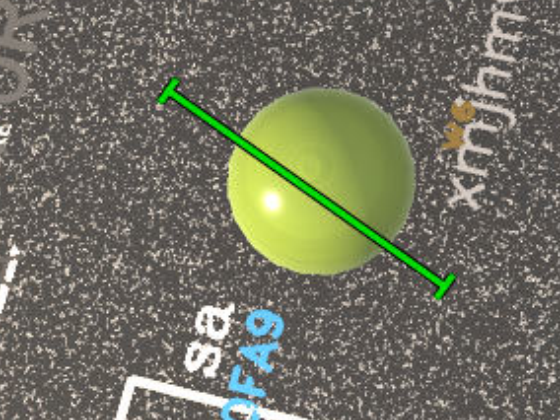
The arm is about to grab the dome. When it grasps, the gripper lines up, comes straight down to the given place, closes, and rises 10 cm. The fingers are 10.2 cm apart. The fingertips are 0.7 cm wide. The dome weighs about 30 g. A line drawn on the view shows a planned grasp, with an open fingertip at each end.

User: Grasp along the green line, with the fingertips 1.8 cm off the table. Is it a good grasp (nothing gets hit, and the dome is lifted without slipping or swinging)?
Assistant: No
